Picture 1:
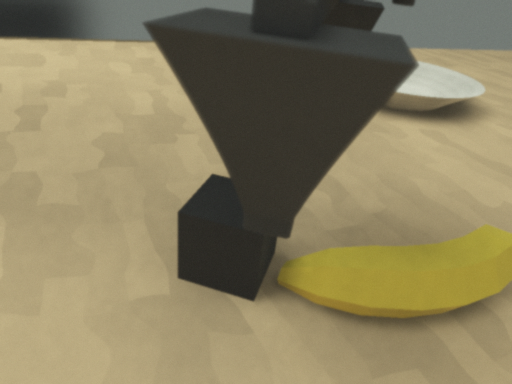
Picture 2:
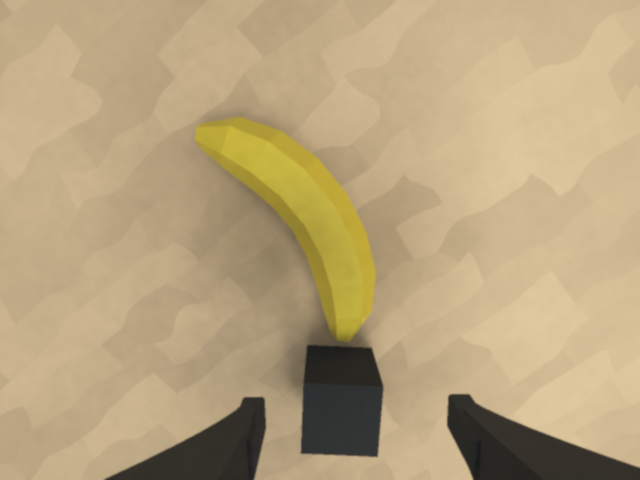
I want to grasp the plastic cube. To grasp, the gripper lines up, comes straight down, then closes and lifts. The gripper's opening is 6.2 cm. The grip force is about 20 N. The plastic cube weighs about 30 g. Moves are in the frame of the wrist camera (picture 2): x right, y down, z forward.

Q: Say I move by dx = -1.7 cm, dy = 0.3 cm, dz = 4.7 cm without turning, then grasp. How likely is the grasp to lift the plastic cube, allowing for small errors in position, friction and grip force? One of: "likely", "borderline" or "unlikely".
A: borderline

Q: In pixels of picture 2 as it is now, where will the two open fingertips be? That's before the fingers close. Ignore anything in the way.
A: (245, 367) and (373, 365)

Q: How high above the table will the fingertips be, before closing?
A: 0.6 cm

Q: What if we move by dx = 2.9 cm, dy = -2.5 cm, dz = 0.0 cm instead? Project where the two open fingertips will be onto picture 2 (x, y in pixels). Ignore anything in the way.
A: (350, 339) and (531, 336)

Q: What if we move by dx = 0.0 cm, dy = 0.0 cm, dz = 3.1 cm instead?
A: (277, 376) and (420, 374)

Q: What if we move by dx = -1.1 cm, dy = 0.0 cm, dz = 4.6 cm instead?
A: (259, 362) and (388, 360)

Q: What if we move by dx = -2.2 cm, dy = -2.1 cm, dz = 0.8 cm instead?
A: (210, 344) and (379, 342)

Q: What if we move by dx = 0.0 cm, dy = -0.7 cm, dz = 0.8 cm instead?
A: (269, 382) and (439, 380)

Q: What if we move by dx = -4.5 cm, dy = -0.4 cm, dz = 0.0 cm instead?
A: (134, 399) and (314, 397)
